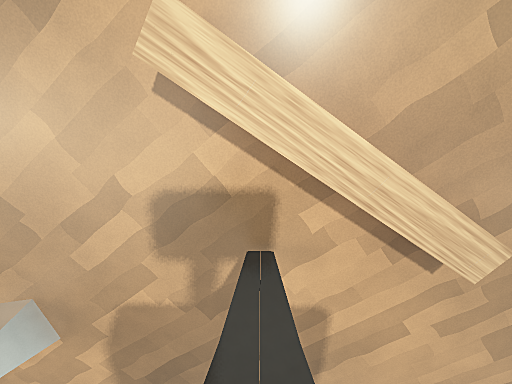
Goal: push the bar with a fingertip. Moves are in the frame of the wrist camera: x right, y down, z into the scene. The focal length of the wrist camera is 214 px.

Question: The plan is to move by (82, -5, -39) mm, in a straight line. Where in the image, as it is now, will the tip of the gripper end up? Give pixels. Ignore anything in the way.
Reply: (498, 274)

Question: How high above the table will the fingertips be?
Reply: 39 mm

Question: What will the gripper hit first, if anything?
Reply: Nothing
